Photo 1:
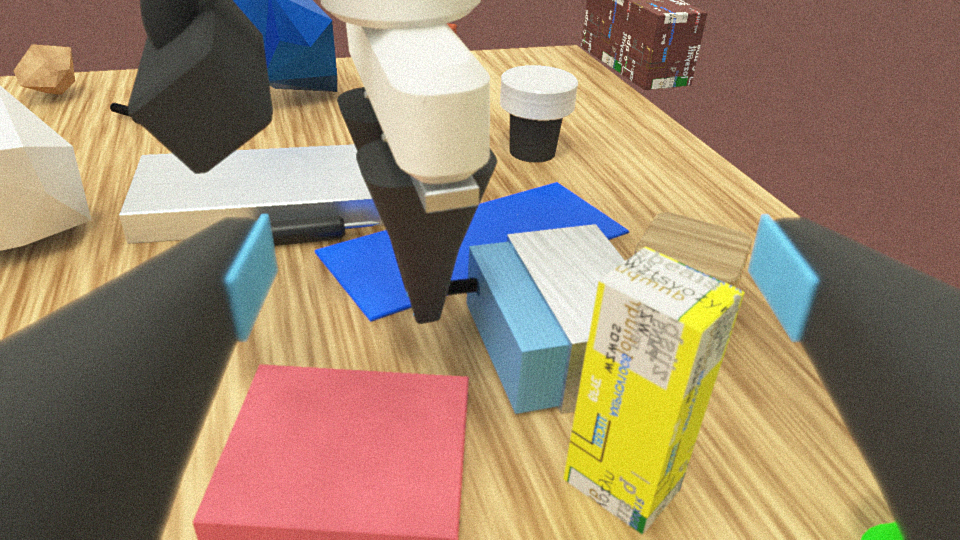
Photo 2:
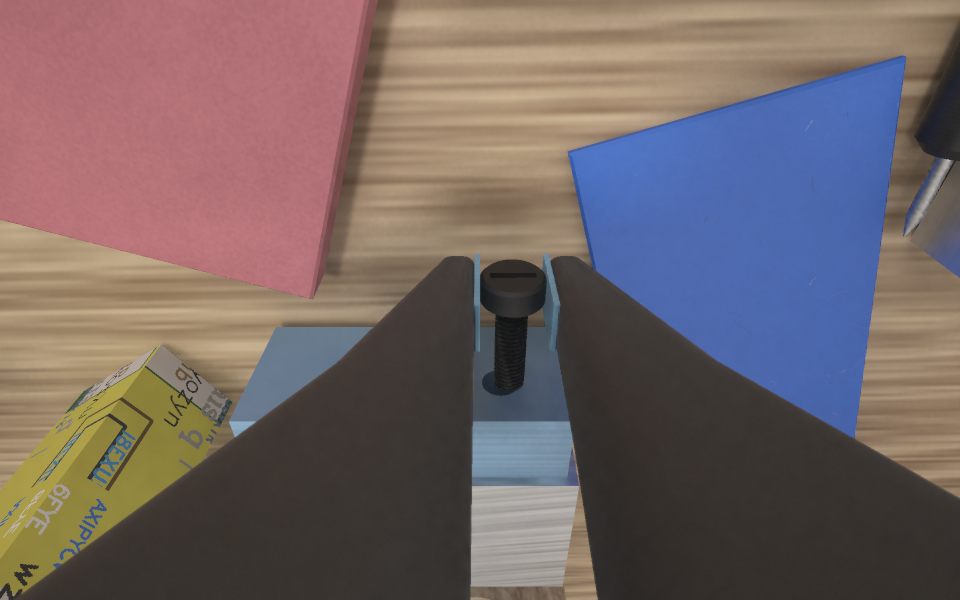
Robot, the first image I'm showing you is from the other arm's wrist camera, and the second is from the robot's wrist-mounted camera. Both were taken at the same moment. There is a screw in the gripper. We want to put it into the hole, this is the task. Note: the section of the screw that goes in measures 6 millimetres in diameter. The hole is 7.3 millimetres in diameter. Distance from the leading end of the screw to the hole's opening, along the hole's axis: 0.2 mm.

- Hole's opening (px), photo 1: (477, 287)
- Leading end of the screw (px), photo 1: (475, 284)
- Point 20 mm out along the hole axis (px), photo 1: (425, 294)
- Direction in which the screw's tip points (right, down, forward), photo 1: [0.96, -0.11, 0.26]
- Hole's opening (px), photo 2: (500, 382)
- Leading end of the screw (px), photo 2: (508, 381)
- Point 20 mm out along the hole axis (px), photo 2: (502, 298)
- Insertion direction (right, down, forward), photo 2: [0.00, 0.82, 0.57]
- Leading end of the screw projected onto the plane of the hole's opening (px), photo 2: (508, 382)
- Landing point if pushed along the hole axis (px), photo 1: (476, 284)

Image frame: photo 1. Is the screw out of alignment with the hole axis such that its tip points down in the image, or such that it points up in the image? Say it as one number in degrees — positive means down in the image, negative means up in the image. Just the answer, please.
1

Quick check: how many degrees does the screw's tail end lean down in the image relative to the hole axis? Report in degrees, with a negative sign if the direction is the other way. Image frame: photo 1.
-1

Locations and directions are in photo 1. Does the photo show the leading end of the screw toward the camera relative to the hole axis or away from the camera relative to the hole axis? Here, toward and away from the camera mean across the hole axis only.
Away
